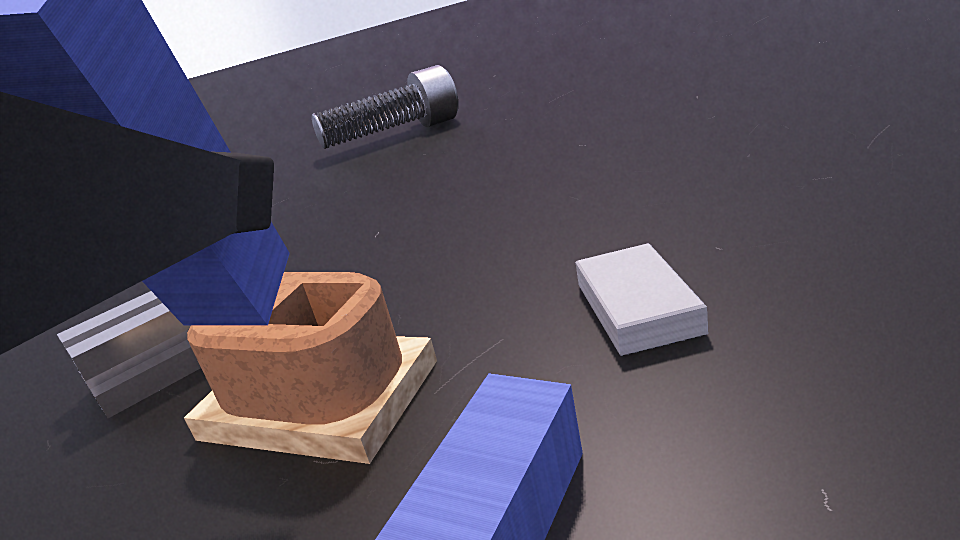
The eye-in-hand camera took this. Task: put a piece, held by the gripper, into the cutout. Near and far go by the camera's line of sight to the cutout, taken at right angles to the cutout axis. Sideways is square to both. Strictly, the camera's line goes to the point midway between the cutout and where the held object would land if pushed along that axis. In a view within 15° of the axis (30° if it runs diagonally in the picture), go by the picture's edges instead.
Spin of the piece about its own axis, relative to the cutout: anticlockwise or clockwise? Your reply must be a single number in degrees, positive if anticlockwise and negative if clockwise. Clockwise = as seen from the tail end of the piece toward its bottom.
12
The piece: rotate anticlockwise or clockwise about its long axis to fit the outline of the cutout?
clockwise
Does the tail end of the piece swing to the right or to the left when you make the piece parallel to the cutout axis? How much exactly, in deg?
8° right
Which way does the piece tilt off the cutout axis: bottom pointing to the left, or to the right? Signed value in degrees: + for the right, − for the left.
8
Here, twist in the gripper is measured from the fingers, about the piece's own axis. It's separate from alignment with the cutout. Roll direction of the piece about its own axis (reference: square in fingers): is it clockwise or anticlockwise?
anticlockwise
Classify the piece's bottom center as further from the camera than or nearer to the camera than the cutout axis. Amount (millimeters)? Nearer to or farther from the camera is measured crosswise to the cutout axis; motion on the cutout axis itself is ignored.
8.5 mm nearer
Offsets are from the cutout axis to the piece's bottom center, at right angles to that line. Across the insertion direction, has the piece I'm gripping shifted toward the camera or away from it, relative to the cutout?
It has shifted toward the camera.
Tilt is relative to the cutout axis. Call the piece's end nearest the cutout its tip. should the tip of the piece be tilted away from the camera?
no
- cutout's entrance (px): (312, 302)
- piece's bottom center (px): (238, 288)
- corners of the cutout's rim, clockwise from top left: (257, 323), (302, 282), (364, 283), (323, 326)
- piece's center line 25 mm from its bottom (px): (176, 205)
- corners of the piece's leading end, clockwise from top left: (211, 254), (289, 253), (267, 325), (183, 325)
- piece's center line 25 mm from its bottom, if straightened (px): (188, 170)
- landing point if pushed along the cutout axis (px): (260, 341)
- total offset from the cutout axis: 15.4 mm
